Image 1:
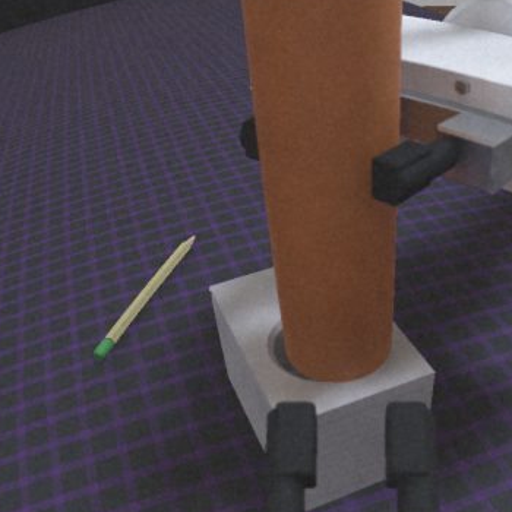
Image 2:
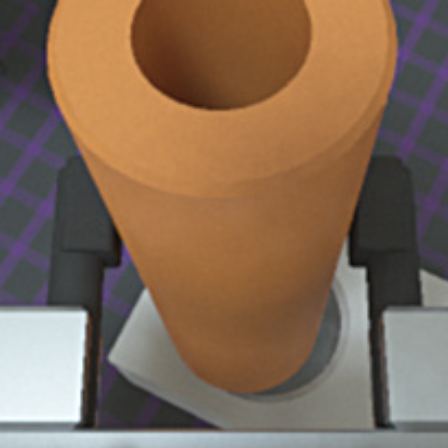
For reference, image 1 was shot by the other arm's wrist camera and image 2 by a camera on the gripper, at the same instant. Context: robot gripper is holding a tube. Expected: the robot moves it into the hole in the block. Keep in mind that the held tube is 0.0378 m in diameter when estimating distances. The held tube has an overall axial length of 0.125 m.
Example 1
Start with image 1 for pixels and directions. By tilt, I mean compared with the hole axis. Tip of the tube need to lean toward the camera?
Yes
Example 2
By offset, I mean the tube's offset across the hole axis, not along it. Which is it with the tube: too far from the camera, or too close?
Too close to the camera, 4.0 mm.
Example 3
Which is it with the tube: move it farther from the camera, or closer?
Move it farther from the camera, 4.0 mm.
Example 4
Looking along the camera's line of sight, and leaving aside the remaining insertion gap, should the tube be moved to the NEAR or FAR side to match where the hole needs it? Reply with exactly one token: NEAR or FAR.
FAR
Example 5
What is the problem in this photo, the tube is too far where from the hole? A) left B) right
B
